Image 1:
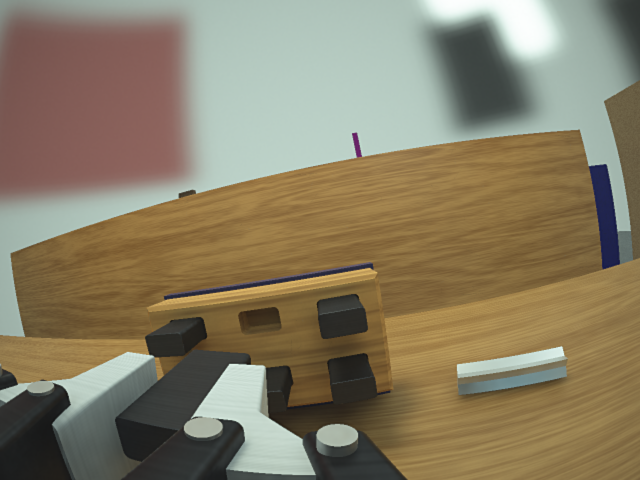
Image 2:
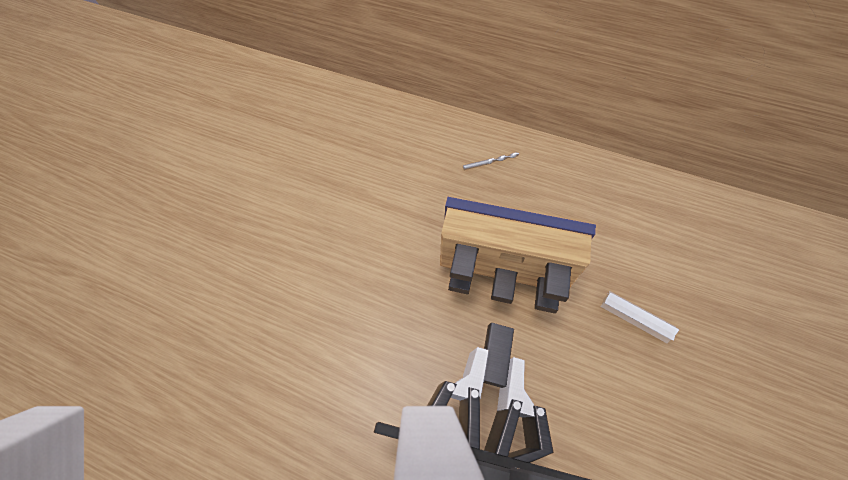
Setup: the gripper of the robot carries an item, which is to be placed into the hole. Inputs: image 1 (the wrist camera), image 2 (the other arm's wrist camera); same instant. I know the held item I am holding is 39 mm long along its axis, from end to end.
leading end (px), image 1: (221, 367)
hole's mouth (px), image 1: (259, 321)
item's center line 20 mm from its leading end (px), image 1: (195, 400)
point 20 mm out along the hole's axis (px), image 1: (250, 334)
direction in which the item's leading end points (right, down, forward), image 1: [0.00, 0.00, 1.00]
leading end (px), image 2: (500, 327)
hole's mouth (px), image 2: (512, 257)
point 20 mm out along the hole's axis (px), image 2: (508, 281)
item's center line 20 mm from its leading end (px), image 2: (496, 355)
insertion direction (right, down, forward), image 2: [0.23, -0.86, 0.46]
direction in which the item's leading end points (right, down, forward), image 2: [0.23, -0.86, 0.46]
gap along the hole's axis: 54.8 mm
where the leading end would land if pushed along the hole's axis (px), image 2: (511, 257)
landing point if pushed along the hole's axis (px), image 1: (258, 319)

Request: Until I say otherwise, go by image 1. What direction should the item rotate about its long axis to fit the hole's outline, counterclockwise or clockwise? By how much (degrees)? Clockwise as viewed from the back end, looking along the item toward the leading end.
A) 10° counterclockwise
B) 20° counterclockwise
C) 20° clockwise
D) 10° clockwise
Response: A

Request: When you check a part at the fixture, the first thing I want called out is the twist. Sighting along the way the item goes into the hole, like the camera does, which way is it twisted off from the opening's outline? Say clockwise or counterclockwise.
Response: clockwise

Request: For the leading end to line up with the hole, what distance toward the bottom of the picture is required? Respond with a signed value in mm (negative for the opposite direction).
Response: 0.7

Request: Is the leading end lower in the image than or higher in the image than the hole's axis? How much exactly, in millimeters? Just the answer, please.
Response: higher, 0.7 mm

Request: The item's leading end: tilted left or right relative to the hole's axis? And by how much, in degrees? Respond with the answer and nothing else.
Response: 0°
